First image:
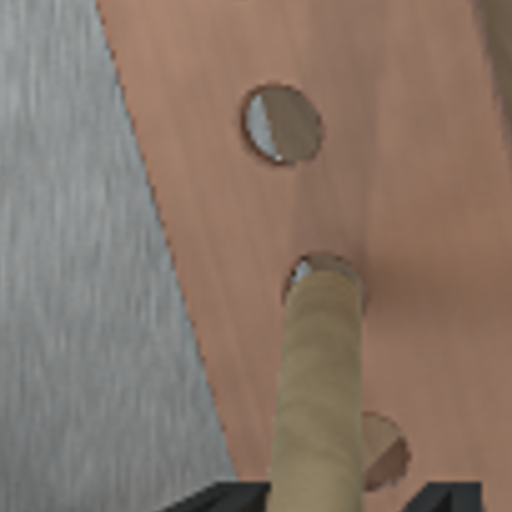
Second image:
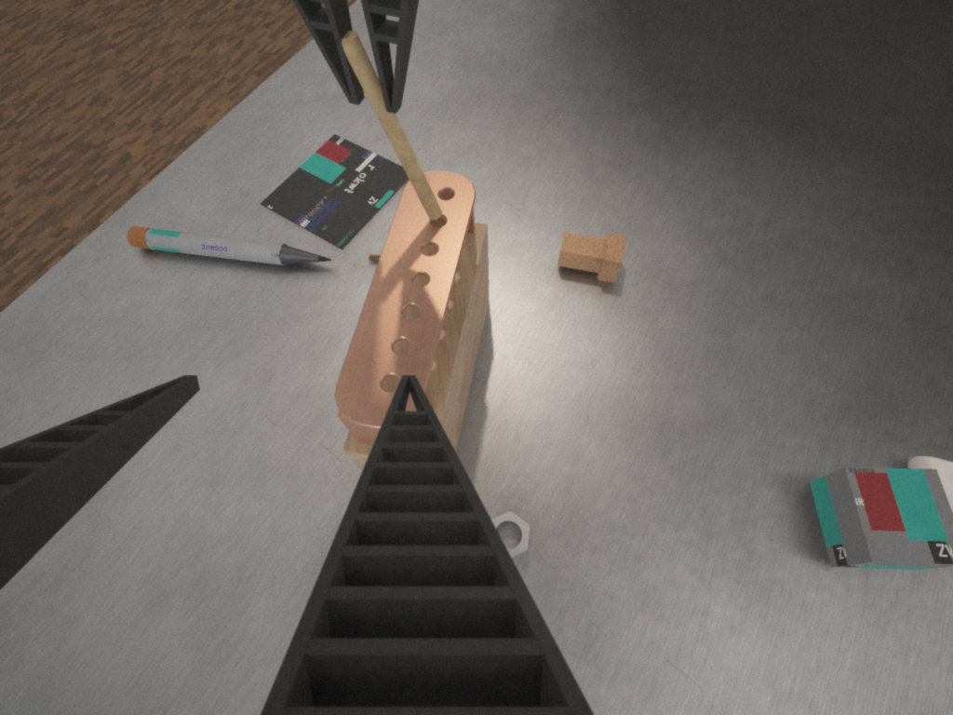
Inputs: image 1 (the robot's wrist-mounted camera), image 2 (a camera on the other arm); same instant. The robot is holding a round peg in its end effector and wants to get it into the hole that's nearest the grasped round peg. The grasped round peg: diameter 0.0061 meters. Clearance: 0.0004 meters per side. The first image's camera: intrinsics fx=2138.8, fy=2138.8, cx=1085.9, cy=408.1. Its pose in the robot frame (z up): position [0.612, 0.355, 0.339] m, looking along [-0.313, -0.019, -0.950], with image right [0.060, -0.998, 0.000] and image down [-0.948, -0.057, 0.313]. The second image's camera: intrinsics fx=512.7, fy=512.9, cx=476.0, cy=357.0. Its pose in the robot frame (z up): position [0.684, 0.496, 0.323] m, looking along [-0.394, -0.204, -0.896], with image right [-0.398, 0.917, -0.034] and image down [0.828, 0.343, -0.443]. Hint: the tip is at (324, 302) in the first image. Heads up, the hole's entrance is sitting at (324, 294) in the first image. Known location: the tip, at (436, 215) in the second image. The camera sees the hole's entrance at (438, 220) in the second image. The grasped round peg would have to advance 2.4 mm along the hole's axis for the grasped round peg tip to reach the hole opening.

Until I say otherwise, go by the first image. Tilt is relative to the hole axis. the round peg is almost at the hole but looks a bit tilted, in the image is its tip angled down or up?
its tip is angled up.

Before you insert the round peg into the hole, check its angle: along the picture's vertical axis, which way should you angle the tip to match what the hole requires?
Down

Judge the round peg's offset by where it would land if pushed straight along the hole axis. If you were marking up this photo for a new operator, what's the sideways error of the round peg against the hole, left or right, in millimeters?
Right, 0.8 mm

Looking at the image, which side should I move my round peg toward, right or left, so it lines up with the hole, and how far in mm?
Left, 0.8 mm

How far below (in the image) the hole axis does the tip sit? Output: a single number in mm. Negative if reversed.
0.0
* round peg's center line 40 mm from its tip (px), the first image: (316, 463)
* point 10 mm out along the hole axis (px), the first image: (284, 326)
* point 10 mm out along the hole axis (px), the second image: (435, 203)
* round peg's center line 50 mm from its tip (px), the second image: (380, 103)
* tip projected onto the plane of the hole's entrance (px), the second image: (436, 220)
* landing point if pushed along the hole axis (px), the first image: (333, 294)
